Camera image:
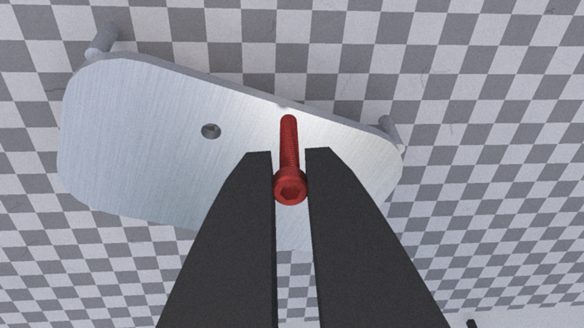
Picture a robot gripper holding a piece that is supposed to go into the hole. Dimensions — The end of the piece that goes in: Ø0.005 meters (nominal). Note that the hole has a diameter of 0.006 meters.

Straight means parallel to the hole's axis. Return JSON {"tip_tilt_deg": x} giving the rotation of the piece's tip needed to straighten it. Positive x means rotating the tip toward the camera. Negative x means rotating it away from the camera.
{"tip_tilt_deg": 10.3}
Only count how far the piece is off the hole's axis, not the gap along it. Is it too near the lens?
Yes
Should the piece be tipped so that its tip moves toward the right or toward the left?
Its tip should move toward the left.
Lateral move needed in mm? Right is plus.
-22.4 mm
